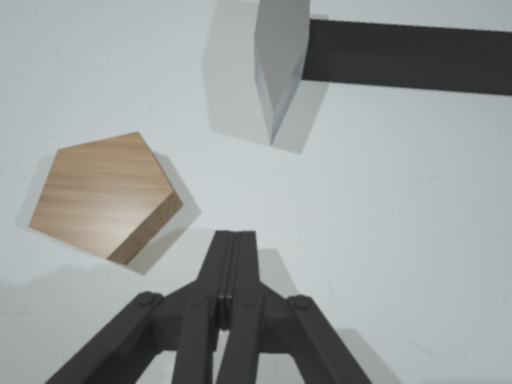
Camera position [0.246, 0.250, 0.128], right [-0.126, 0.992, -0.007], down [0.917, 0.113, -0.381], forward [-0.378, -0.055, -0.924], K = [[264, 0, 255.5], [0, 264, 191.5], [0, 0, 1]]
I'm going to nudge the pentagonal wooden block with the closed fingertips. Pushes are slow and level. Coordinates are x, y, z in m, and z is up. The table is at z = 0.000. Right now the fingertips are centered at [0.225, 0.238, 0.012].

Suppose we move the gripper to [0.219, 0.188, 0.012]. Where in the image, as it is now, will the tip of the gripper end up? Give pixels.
[129, 220]

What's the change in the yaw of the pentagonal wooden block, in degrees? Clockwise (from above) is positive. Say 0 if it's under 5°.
12
